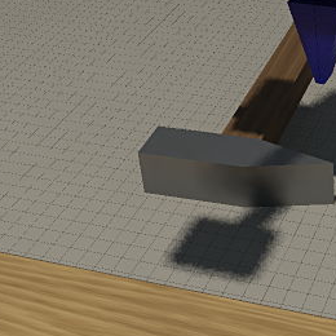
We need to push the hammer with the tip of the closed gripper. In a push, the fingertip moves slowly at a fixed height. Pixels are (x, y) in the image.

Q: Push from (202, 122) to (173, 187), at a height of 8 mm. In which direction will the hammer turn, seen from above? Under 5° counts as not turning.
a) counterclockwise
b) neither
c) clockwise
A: a
